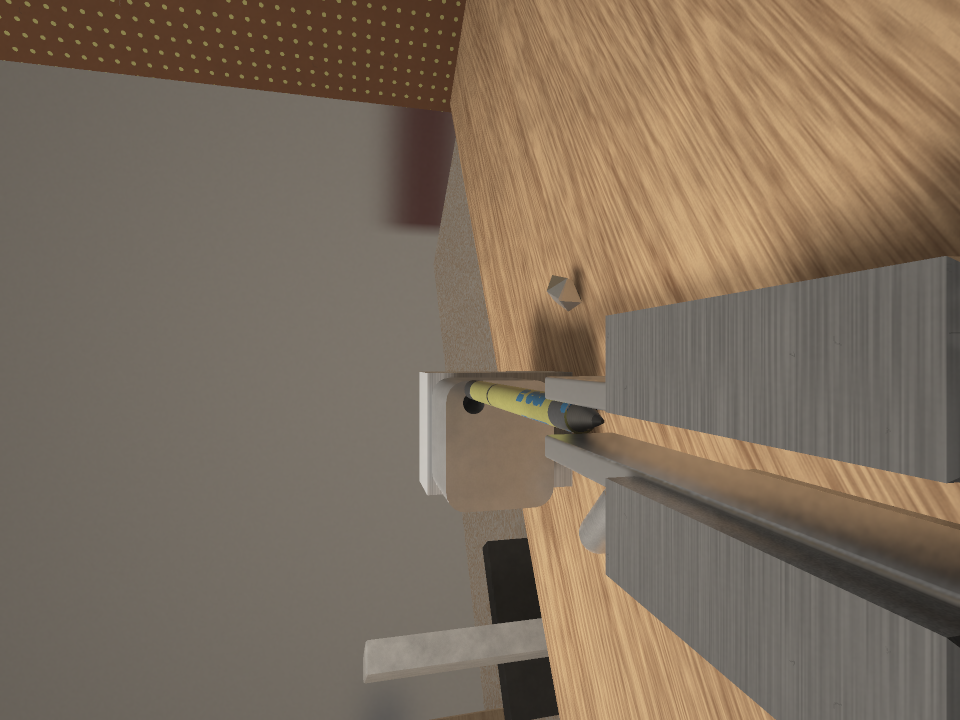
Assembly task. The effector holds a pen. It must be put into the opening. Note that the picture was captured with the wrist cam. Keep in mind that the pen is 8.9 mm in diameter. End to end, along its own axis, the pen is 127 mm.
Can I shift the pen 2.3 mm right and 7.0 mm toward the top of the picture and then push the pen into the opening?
Not yet. That move goes the wrong way. Shift the pen 2.3 mm right and 7.0 mm toward the bottom of the picture. Then push it straight in.

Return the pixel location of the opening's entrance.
(473, 403)

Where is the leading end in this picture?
(473, 389)

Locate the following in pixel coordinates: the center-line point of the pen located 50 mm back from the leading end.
(503, 397)

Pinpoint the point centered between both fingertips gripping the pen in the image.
(578, 415)

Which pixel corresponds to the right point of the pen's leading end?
(480, 389)

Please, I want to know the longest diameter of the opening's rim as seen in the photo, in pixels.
22 px

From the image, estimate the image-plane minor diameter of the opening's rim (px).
21 px

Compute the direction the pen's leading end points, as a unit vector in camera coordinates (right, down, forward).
[-0.24, 0.00, 0.97]

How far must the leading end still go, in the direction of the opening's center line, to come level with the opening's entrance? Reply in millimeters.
Hard to tell from nearly end-on: probably 2 to 28 mm. A look from the side would help.

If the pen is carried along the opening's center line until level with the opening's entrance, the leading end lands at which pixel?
(469, 388)

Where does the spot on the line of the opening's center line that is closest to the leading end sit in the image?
(477, 404)
